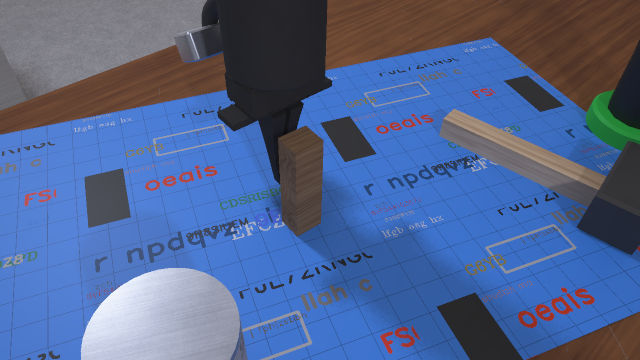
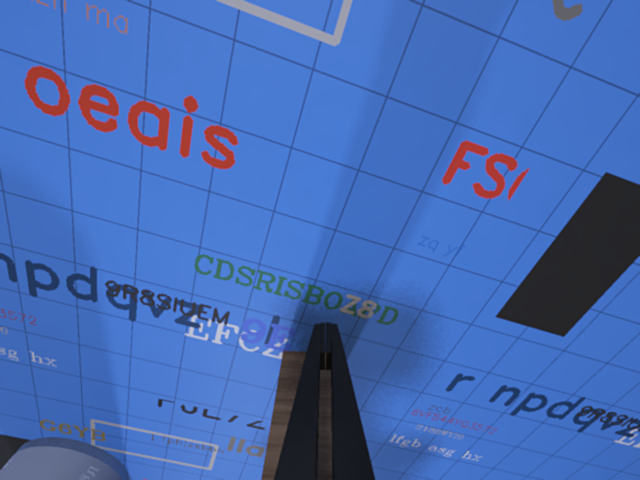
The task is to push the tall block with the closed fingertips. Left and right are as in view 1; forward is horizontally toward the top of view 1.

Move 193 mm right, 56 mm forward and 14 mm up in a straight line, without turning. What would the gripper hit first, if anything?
Nothing
